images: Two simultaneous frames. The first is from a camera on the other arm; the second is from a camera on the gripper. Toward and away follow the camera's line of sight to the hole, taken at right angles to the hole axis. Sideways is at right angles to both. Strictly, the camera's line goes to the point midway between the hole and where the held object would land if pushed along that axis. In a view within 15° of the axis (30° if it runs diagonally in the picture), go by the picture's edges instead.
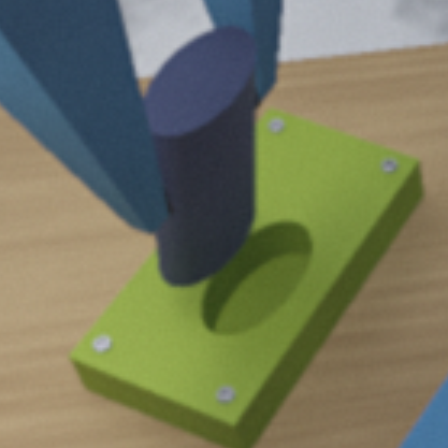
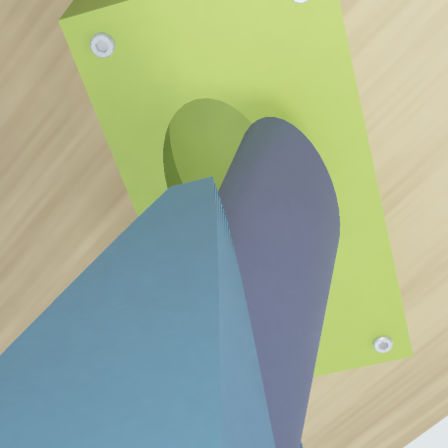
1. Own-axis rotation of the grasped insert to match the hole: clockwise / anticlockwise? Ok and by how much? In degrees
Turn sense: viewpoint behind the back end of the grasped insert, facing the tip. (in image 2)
0°

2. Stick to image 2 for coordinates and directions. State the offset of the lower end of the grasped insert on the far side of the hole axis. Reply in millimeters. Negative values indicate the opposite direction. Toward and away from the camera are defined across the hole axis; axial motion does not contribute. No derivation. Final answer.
-2.5

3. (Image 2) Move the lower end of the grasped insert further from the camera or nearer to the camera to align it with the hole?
Further

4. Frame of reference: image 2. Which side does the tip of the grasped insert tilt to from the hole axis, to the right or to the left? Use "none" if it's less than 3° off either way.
Right

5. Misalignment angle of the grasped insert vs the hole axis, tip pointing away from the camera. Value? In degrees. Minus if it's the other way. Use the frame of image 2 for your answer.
-3

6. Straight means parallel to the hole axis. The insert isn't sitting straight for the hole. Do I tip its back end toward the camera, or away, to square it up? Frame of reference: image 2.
Toward

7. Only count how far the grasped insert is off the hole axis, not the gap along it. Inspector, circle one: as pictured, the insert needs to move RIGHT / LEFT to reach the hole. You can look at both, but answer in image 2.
Left
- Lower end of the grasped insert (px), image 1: (208, 235)
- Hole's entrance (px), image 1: (257, 276)
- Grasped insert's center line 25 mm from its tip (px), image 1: (205, 173)
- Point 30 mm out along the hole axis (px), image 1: (231, 194)
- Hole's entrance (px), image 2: (225, 189)
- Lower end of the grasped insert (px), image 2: (289, 201)
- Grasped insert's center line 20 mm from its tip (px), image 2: (267, 273)
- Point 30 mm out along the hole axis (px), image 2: (220, 286)
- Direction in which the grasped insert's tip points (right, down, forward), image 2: [0.21, -0.56, 0.80]
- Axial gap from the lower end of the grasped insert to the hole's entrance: 9.5 mm
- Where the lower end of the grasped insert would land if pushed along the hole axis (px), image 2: (286, 175)
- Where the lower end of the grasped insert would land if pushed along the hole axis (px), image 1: (217, 260)

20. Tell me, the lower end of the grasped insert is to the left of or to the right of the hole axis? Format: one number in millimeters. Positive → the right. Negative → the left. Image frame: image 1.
-7.6

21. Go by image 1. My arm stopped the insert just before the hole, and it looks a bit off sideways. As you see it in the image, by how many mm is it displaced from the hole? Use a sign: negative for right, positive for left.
+7.6 mm

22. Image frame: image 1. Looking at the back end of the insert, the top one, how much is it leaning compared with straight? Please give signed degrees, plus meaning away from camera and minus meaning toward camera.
-9°

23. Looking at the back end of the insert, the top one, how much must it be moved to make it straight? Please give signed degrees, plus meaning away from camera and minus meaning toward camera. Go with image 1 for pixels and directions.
+9°
